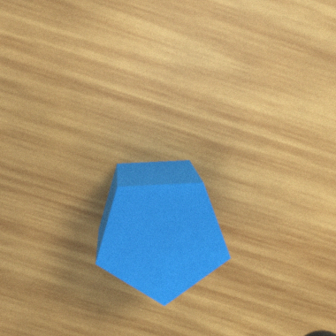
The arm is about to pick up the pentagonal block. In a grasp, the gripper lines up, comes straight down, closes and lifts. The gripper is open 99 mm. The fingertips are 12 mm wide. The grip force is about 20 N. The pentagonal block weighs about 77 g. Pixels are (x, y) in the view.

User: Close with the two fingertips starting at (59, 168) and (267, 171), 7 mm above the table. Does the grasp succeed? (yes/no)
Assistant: yes
